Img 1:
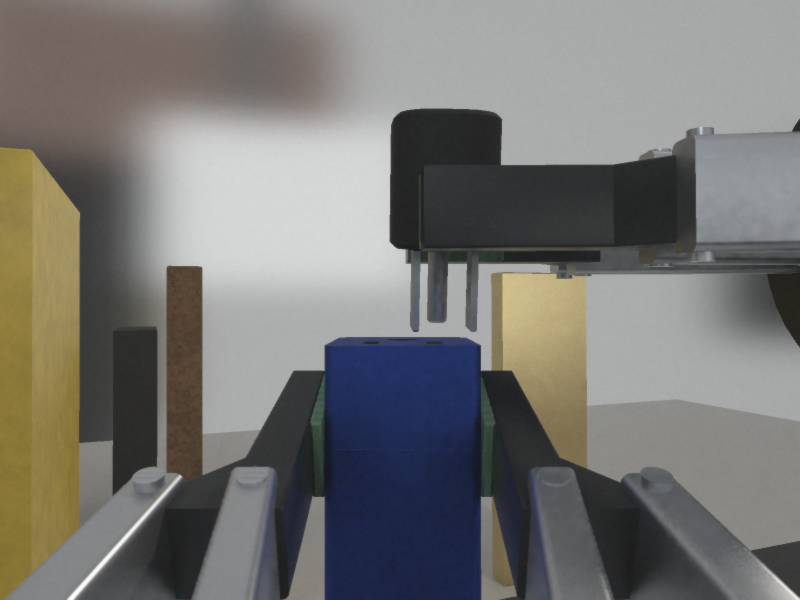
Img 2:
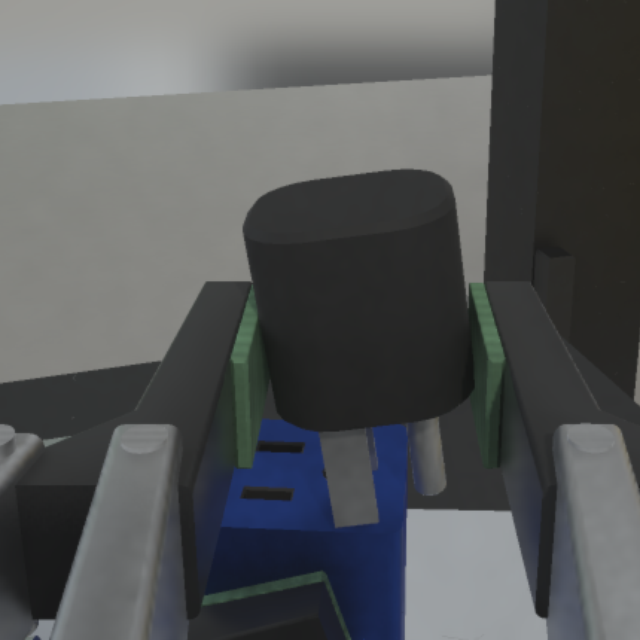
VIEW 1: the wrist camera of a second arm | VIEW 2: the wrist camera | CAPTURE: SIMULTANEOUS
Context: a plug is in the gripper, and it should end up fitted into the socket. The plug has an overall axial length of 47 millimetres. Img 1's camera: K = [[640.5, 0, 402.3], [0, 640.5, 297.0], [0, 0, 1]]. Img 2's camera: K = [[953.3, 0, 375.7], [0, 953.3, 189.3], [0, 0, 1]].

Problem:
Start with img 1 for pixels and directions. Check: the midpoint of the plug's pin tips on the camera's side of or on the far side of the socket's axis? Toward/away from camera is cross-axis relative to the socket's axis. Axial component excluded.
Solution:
far side
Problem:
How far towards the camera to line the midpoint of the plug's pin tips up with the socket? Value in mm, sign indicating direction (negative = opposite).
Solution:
14.4
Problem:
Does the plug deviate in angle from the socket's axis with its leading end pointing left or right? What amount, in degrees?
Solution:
left, 1 degree
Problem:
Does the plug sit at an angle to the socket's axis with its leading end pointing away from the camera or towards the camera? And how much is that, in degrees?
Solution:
away, 8 degrees
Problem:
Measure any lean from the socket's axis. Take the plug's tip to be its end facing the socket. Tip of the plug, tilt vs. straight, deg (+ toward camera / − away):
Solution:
-8°
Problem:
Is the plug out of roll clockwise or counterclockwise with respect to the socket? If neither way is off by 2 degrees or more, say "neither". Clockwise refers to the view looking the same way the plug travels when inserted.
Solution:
counterclockwise
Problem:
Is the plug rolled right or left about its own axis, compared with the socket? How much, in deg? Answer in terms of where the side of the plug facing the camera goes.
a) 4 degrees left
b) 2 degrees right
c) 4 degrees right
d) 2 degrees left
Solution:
c
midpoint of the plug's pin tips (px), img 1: (439, 326)
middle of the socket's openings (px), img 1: (402, 341)
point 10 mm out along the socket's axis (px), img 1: (402, 293)
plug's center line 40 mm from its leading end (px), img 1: (443, 149)
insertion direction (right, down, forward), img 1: [0.00, 1.00, -0.01]
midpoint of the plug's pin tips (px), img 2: (391, 492)
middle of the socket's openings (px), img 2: (306, 470)
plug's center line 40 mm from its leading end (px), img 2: (354, 245)
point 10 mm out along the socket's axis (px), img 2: (304, 415)
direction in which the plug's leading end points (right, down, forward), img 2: [0.13, 0.94, 0.31]
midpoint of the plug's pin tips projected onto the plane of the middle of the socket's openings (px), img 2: (391, 507)
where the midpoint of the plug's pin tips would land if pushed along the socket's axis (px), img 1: (439, 337)
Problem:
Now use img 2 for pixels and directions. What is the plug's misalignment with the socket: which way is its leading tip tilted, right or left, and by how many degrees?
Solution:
Right, 8 degrees
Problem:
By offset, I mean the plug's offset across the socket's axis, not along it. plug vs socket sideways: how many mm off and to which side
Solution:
13.2 mm, right
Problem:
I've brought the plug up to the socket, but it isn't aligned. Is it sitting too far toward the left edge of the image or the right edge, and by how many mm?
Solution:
The right edge, 13.2 mm
